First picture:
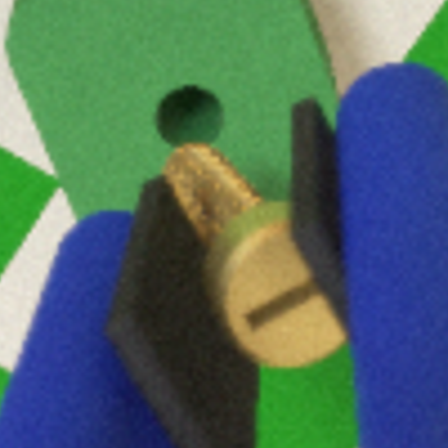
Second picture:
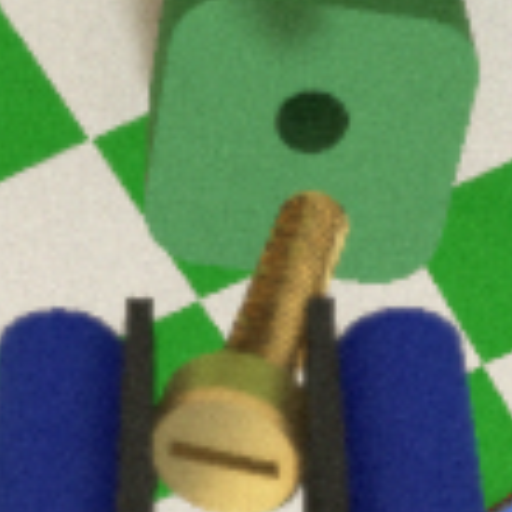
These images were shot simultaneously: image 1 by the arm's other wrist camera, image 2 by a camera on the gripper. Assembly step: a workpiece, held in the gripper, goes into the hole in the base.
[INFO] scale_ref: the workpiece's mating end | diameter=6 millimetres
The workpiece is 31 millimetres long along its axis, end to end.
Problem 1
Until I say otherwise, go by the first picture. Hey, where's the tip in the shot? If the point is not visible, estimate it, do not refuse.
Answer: (194, 174)
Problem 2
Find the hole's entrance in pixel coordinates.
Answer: (189, 118)
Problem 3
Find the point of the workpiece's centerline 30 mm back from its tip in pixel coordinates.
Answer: (291, 290)
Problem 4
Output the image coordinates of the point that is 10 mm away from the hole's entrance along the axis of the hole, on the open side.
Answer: (190, 158)
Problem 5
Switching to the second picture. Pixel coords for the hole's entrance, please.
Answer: (311, 122)
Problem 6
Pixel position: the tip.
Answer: (313, 220)
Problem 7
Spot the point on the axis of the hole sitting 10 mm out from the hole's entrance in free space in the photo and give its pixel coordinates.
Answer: (317, 184)
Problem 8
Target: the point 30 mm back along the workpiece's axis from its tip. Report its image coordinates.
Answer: (228, 447)
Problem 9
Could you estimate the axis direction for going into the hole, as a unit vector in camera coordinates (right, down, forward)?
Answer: [-0.01, -0.49, 0.87]
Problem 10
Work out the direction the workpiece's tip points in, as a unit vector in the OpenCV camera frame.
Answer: [0.23, -0.46, 0.85]
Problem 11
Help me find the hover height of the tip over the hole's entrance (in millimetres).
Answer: 15 mm
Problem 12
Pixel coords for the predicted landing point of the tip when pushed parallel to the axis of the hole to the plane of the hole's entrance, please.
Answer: (305, 125)
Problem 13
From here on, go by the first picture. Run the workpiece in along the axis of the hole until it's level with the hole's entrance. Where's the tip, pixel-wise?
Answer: (193, 113)
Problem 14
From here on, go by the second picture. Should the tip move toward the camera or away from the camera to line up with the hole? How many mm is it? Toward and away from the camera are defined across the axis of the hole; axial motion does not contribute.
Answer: 0 mm
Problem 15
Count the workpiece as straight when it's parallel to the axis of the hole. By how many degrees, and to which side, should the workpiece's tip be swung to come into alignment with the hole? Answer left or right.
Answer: 14 degrees, left
